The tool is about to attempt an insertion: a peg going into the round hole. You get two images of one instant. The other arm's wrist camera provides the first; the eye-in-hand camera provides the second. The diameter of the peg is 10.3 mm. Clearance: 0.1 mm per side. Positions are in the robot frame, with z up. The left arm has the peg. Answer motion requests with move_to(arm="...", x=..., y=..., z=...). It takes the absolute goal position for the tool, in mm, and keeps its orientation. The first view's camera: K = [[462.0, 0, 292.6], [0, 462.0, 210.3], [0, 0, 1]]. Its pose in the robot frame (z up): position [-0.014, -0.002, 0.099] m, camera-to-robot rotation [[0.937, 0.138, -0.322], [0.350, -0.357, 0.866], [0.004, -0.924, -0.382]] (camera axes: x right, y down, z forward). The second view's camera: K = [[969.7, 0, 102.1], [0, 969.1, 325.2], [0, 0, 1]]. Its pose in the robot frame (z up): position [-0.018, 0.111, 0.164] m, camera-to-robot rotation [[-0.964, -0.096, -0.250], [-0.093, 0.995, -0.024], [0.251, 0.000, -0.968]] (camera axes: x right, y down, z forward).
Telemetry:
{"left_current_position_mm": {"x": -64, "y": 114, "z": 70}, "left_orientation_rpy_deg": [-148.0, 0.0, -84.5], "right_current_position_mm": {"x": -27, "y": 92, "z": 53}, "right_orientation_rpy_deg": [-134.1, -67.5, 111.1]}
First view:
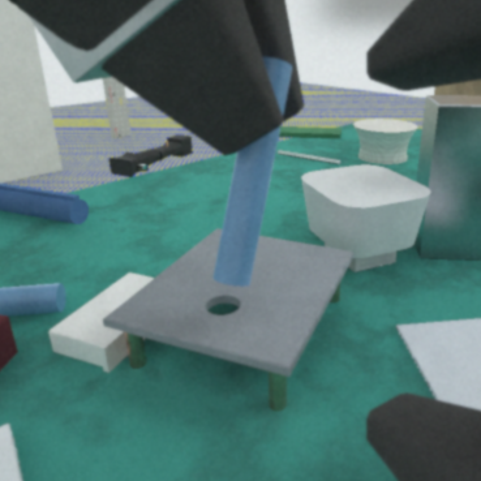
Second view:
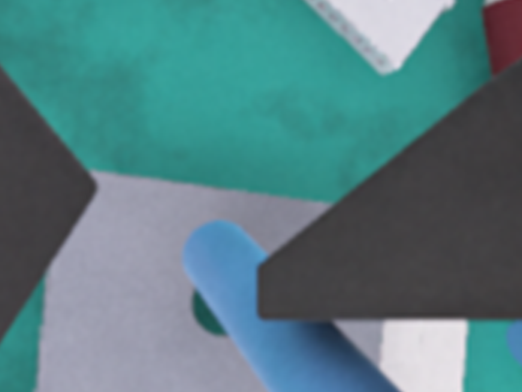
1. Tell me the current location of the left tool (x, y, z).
{"x": -64, "y": 114, "z": 70}
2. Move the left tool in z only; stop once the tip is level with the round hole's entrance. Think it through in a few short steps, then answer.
Now at {"x": -64, "y": 114, "z": 70}
Move by {"x": 0, "y": 0, "z": -13}
x: -64 + 0 = -64
y: 114 + 0 = 114
z: 70 - 13 = 57
Answer: move_to(arm="left", x=-64, y=114, z=57)
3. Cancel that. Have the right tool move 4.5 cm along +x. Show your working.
Now at {"x": -27, "y": 92, "z": 53}
Move by {"x": 45, "y": 0, "z": 0}
x: -27 + 45 = 18
y: 92 + 0 = 92
z: 53 + 0 = 53
Answer: move_to(arm="right", x=18, y=92, z=53)
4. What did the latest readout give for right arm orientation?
[-134.1, -67.5, 111.1]
